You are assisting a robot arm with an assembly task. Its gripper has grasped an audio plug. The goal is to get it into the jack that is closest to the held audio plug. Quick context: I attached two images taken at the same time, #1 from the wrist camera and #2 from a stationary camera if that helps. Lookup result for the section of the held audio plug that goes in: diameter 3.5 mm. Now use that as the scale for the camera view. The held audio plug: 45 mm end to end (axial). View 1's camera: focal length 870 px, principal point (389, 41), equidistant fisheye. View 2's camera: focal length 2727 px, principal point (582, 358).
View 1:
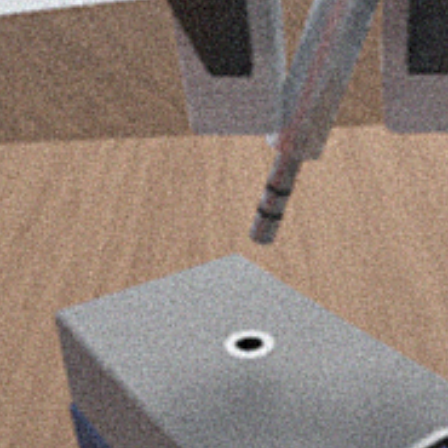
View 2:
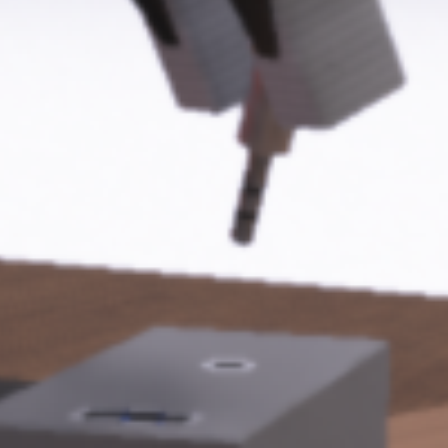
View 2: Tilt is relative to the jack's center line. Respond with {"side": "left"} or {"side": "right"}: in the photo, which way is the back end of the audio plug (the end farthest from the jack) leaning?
{"side": "right"}
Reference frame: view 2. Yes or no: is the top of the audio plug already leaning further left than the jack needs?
no
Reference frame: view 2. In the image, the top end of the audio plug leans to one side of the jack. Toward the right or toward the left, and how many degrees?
Toward the right, 11.6°
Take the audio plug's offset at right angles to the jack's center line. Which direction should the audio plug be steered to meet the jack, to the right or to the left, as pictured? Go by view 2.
It should be steered to the left.
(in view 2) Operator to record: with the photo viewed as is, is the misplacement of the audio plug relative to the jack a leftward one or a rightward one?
Rightward
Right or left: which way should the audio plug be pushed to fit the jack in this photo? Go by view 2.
It should be pushed to the left.
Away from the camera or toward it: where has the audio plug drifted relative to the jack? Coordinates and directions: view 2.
Toward it
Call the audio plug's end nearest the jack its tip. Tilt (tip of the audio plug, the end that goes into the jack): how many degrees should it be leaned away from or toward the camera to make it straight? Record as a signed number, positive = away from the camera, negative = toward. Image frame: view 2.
-17.3°
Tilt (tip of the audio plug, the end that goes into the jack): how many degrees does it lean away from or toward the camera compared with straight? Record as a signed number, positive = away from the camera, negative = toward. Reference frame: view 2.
17.3°
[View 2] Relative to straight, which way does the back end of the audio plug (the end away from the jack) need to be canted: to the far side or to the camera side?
Far side
